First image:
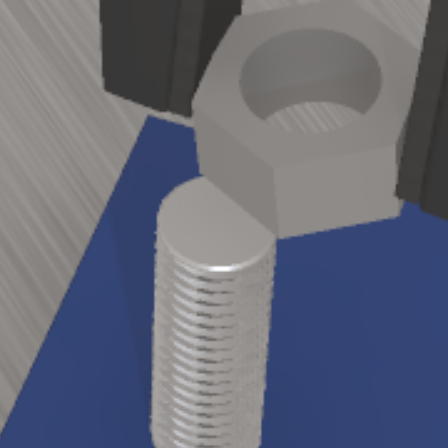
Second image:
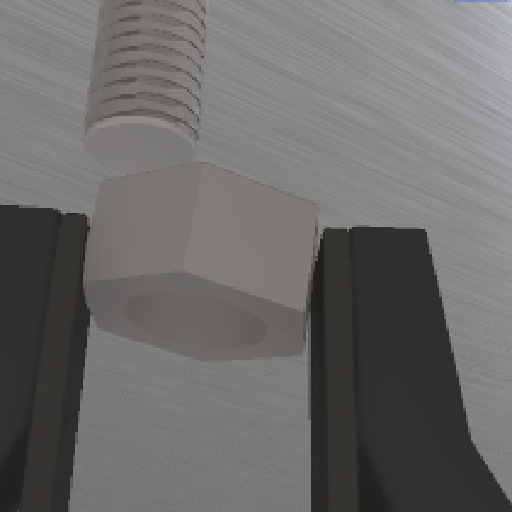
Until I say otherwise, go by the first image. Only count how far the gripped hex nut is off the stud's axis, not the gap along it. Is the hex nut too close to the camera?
No.
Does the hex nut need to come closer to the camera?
Yes.
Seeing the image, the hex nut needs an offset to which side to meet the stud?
The left
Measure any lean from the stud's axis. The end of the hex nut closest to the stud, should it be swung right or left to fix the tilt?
It should be swung left.
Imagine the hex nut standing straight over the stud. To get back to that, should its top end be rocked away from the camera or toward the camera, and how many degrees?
Toward the camera, 2 degrees.
